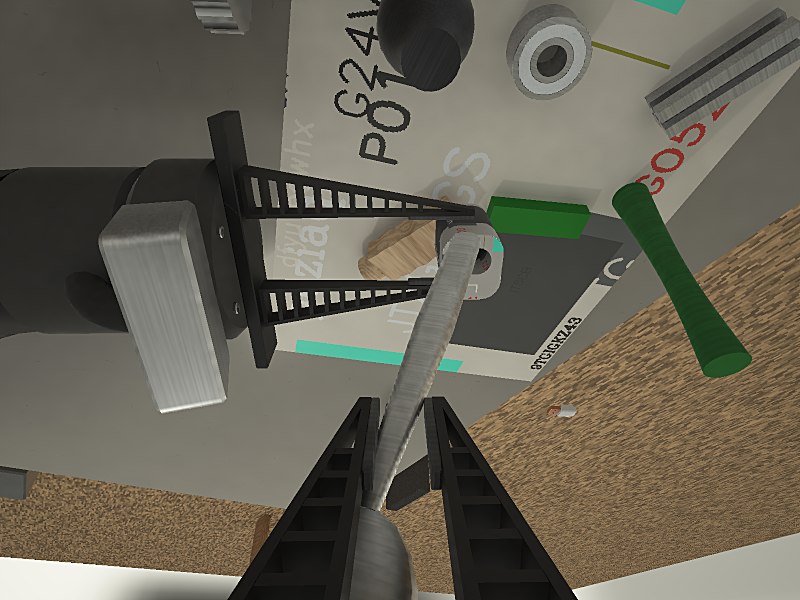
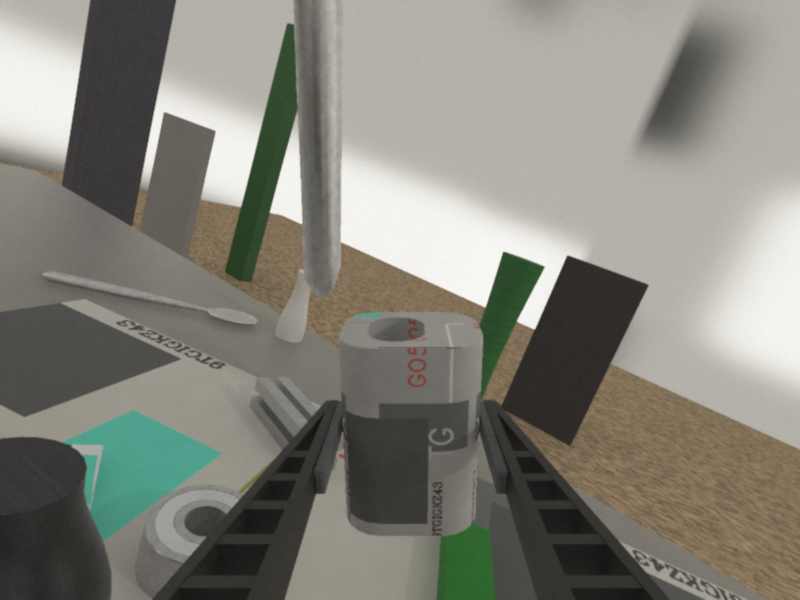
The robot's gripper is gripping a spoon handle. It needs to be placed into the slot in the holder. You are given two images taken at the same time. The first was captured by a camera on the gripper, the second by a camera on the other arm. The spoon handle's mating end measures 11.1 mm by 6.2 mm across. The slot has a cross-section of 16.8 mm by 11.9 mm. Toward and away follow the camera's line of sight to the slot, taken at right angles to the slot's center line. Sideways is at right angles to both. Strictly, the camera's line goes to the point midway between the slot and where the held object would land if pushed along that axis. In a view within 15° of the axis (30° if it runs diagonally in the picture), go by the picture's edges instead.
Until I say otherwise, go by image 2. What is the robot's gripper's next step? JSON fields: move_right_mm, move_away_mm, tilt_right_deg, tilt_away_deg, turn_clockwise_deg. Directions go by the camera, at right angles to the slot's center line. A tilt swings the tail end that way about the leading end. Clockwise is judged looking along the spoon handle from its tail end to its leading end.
{"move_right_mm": 14.6, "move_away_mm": 1.9, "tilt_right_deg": -3, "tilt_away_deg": 16, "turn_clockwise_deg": 0}
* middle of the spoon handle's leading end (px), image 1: (467, 236)
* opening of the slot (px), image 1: (471, 261)
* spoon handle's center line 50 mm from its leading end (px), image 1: (441, 308)
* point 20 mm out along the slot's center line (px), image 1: (478, 282)
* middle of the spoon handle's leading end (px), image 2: (323, 288)
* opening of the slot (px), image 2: (396, 328)
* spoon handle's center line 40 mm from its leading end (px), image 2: (319, 60)
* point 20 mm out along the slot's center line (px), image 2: (395, 233)
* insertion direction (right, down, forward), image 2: [0.00, 0.96, 0.27]
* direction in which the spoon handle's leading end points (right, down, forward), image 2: [-0.09, 0.85, 0.53]
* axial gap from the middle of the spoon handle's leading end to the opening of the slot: 9.5 mm
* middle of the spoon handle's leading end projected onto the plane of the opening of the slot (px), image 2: (325, 333)
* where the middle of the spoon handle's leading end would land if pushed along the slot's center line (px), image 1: (464, 228)
